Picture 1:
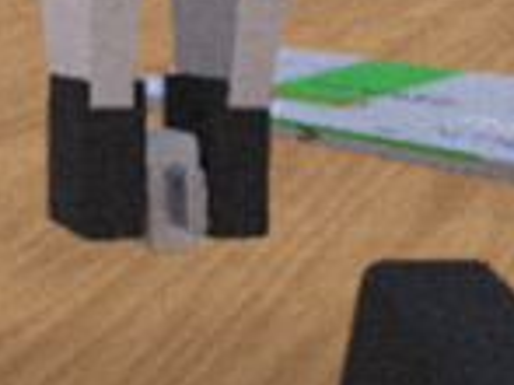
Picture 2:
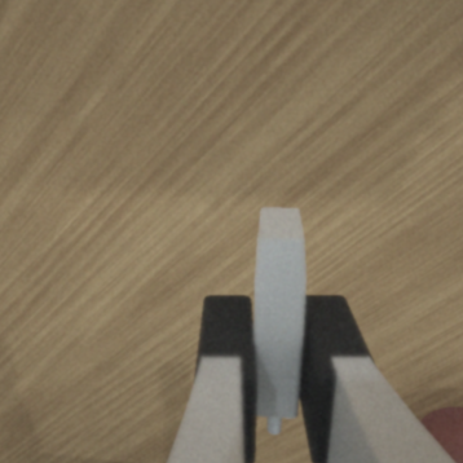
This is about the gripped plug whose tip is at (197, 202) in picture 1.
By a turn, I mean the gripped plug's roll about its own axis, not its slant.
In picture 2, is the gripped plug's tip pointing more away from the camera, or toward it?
Away

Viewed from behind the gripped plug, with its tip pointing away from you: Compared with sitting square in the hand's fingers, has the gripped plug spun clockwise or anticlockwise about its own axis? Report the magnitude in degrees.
4 degrees clockwise

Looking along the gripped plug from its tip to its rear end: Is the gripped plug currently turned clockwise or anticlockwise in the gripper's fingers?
Anticlockwise
